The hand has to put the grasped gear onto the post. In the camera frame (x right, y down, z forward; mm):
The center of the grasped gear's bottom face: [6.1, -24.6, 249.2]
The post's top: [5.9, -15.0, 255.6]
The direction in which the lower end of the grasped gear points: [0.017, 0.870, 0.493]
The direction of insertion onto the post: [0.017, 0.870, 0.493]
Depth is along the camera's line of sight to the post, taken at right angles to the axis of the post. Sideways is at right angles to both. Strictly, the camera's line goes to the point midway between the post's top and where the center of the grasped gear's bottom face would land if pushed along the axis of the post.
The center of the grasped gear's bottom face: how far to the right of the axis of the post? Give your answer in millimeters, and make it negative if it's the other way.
0.5
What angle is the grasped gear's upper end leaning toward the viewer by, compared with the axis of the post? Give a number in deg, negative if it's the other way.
0
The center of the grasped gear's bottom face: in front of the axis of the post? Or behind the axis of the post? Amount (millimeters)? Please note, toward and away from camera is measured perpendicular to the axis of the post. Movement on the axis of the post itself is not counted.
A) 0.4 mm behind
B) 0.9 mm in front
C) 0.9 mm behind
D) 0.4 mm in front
B
